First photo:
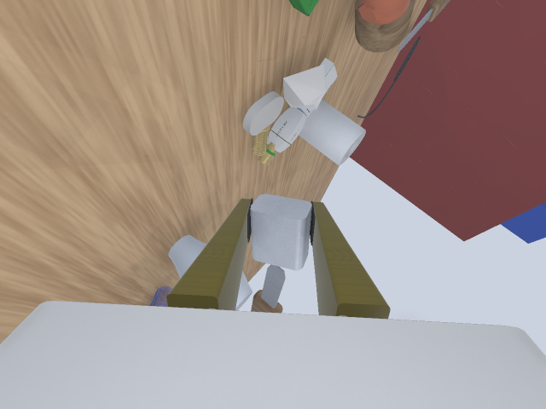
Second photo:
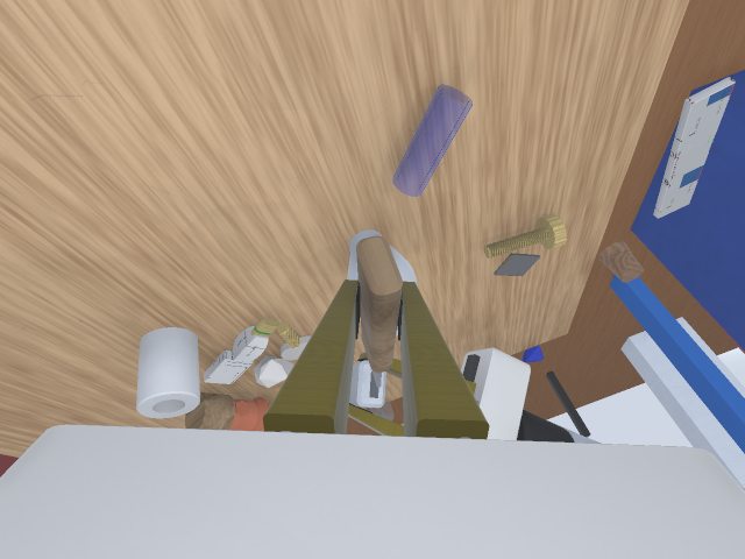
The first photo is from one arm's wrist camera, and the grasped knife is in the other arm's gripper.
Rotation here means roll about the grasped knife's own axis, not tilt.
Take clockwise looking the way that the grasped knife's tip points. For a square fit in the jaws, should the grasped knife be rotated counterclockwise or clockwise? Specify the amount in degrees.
clockwise, 19 deg

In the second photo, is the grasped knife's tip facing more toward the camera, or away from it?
away
